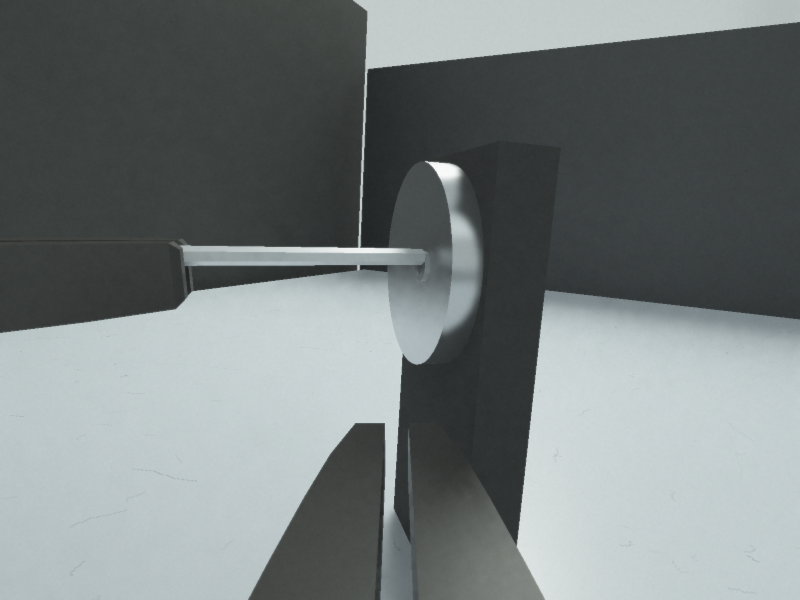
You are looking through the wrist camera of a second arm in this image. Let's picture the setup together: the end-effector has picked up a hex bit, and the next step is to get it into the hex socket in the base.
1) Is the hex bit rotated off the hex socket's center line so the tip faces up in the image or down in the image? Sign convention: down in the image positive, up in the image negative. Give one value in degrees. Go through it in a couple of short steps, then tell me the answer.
Tip at x=422, y=256
50 mm back along its center line: x=220, y=255
If it were straight, that would be at x=218, y=250
The difference has a component of 5.7 px down in the image
At about 4.54 px/mm, that's 5.7 / 4.54 = 1.3 mm
Its rear end leans asin(1.3 / 50) = 1° that way, so its tip points up in the image
Answer: -1

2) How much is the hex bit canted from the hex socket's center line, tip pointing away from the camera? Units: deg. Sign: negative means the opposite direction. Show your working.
If it were straight, the hex bit would be seen about 71° from end-on
It's seen about 59° from end-on
Its rear end leans 71 - 59 = 12° towards the camera, so its tip points away from the camera
Answer: +12

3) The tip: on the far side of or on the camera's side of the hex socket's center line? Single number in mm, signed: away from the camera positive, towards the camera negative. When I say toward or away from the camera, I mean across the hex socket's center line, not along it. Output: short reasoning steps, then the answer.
Tip at x=422, y=256, hex socket at x=419, y=266
Gap along the axis ≈ 0.5 mm
Pushed straight in, it lands at x=424, y=256
Its miss has a component of 4.0 px towards the camera
Scale that way ≈ 1.25 px/mm
Offset = 4.0 / 1.25 = 3.2 mm
Answer: -3.2

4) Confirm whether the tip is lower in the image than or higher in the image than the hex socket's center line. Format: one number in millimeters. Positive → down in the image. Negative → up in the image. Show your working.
Tip at x=422, y=256, hex socket at x=419, y=266
Gap along the axis ≈ 0.5 mm
Pushed straight in, it lands at x=424, y=256
Its miss has a component of 9.2 px up in the image
Scale that way ≈ 3.8 px/mm
Offset = 9.2 / 3.8 = 2.4 mm
Answer: -2.4

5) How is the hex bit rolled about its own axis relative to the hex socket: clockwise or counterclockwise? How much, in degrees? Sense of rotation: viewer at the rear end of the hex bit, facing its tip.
Unclear from this view: somewhere between 6 degrees clockwise and 24 degrees counterclockwise. I'd look again from closer, or from another side.
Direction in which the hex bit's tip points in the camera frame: [0.88, -0.04, 0.47]
